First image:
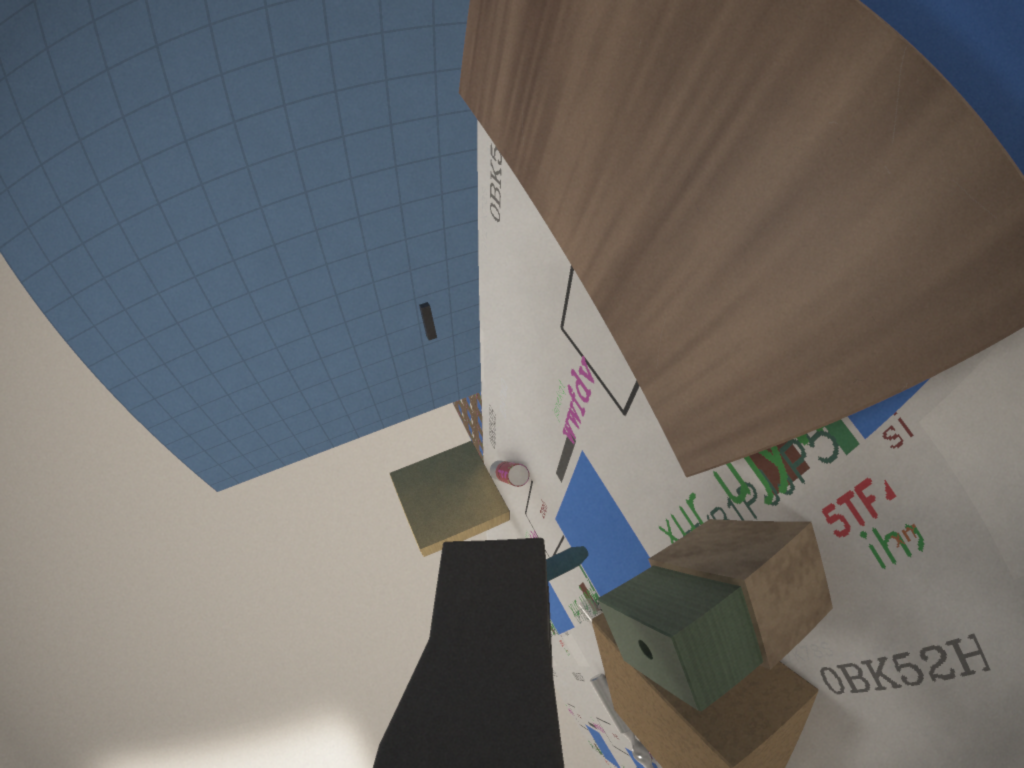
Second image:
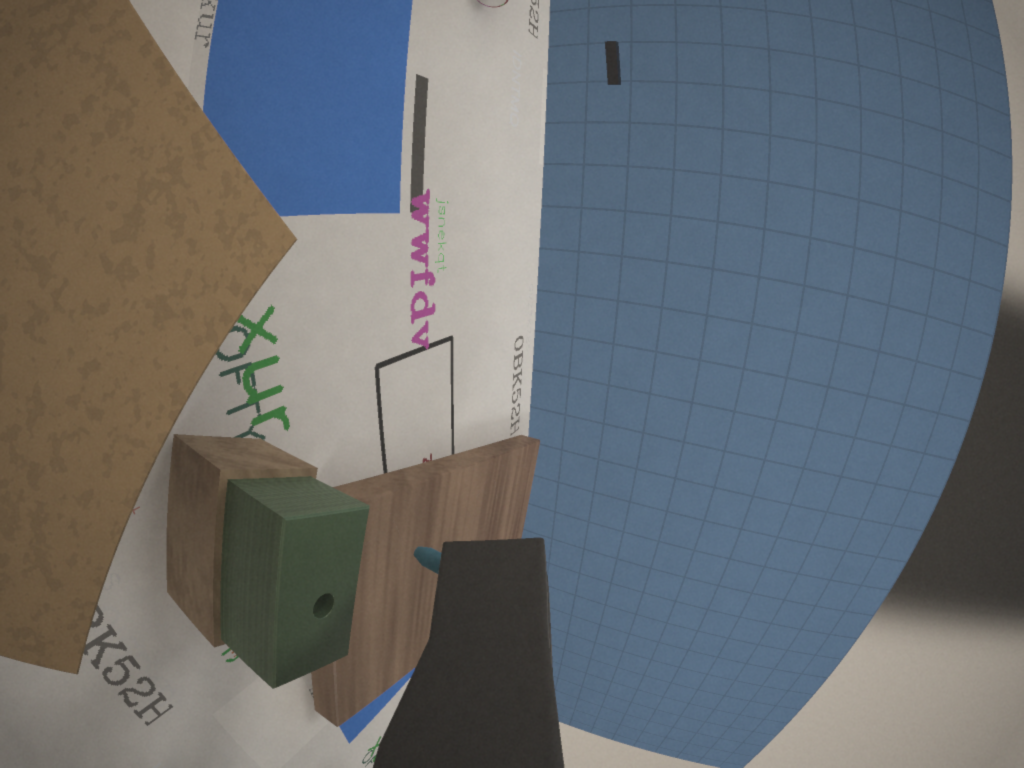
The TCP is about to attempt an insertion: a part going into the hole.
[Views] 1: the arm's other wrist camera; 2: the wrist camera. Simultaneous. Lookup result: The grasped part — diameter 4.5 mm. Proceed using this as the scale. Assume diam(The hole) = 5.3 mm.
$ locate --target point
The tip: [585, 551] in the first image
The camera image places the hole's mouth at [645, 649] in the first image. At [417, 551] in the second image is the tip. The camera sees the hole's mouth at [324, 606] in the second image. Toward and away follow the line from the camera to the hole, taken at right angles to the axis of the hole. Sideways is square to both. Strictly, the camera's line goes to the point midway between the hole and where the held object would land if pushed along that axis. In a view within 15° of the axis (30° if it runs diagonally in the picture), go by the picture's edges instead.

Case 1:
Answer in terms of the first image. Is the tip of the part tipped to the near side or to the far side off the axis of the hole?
far side
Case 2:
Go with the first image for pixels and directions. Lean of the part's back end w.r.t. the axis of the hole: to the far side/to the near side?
near side
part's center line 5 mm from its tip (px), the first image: [565, 561]
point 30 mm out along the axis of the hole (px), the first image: [520, 718]
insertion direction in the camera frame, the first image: [0.89, -0.34, 0.29]
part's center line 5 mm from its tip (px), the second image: [435, 561]
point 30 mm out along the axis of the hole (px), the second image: [465, 688]
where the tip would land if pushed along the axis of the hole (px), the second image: [411, 548]
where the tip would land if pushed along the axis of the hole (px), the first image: [591, 547]
